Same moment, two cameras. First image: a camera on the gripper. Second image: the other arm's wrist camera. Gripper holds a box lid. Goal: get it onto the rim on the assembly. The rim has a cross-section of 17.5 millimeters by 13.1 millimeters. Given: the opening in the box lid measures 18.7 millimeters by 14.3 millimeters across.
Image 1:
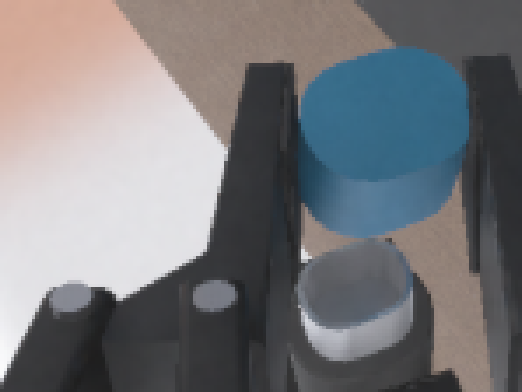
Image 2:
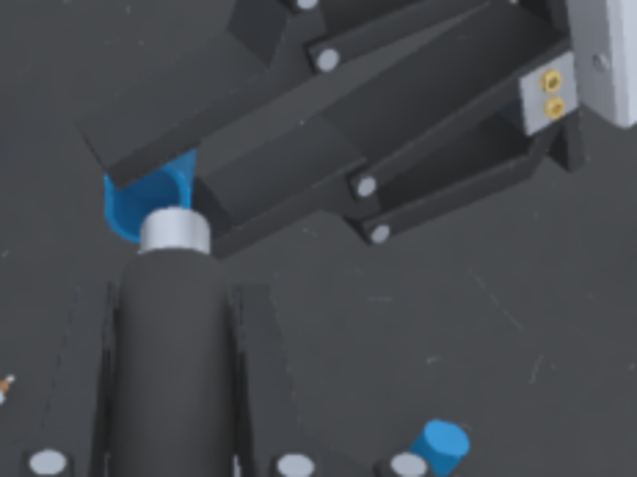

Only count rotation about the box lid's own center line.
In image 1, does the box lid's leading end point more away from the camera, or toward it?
Away

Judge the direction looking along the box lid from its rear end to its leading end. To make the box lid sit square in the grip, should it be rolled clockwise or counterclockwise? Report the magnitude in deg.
21° clockwise
